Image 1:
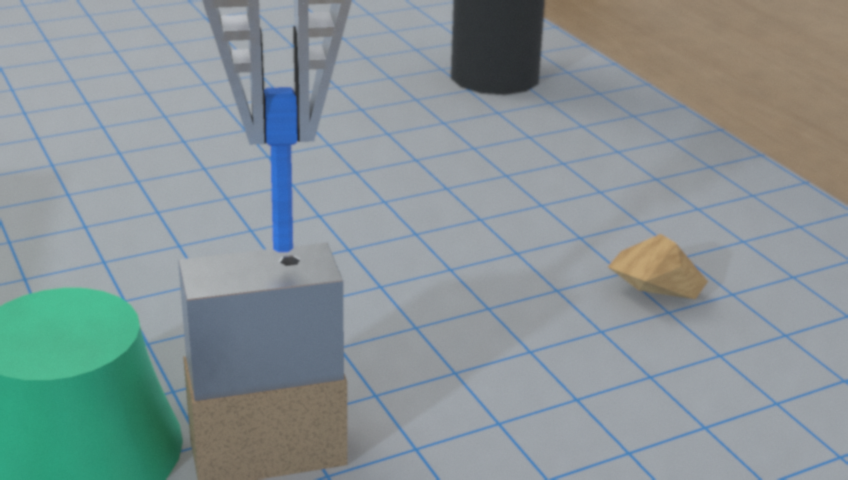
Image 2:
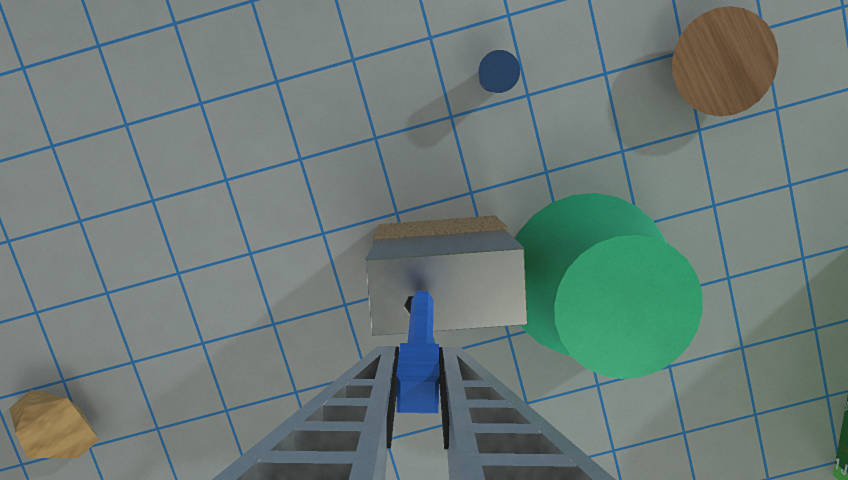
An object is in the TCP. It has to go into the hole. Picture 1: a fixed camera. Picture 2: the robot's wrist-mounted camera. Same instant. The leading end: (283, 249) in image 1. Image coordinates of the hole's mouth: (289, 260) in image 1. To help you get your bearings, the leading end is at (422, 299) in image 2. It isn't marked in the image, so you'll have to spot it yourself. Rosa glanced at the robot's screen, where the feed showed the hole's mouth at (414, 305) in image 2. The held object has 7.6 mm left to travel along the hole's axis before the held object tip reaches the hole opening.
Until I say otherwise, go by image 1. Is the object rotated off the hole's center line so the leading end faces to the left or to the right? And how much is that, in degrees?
Left, 1°

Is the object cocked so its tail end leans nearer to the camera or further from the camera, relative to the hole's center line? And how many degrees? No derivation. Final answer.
Further, 8°

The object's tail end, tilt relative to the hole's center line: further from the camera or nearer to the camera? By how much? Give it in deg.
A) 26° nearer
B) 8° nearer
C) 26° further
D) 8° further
D

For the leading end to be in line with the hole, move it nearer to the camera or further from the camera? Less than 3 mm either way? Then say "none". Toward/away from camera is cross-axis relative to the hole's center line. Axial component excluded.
Further

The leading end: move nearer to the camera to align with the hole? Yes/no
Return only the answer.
No
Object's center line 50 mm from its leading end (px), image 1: (280, 113)
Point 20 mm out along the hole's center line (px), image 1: (288, 212)
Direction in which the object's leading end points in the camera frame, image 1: [-0.02, 0.92, 0.39]
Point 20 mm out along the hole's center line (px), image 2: (414, 323)
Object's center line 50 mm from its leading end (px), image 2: (418, 379)
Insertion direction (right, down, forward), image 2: [0.00, -0.15, 0.99]
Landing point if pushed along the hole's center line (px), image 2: (422, 293)
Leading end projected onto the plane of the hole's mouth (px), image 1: (283, 267)
